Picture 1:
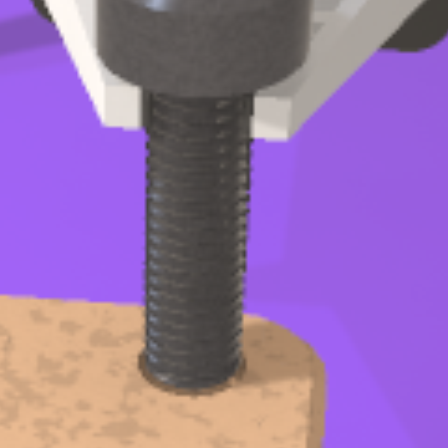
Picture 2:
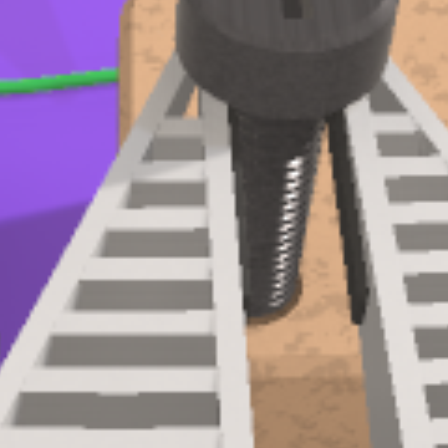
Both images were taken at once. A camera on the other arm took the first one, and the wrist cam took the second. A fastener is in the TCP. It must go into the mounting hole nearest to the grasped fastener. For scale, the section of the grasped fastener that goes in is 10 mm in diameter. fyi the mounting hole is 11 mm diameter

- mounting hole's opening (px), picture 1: [192, 362]
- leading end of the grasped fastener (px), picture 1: [192, 361]
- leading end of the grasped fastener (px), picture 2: [250, 281]
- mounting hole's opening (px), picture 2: [250, 283]
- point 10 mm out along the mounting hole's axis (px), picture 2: [257, 225]
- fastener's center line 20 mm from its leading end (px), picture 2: [267, 157]
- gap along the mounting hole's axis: 0 mm
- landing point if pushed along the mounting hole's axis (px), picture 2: [250, 282]
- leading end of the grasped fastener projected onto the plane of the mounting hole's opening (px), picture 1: [192, 363]
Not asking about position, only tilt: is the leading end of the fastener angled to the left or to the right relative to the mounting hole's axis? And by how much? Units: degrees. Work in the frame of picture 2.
0 deg
